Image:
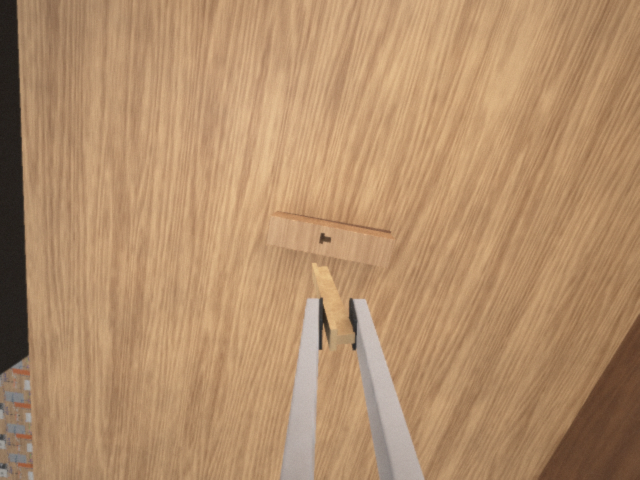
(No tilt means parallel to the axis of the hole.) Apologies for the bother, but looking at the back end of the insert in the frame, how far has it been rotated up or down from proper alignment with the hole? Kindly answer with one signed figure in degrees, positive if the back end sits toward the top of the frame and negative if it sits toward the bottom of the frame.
-2°

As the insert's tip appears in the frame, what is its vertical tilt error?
Tip tilted up

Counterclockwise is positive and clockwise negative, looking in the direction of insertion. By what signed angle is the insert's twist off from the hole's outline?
+11°

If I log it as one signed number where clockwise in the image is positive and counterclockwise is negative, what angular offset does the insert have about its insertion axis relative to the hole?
-11°

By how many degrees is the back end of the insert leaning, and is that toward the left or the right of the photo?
10°, toward the right.

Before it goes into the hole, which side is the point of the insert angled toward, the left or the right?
It's angled toward the left.

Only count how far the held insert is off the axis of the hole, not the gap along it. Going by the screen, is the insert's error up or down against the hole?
The error is up on the screen.

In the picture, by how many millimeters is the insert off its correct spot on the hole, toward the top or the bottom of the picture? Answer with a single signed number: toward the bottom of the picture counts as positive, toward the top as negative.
-2.8 mm

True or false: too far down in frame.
False
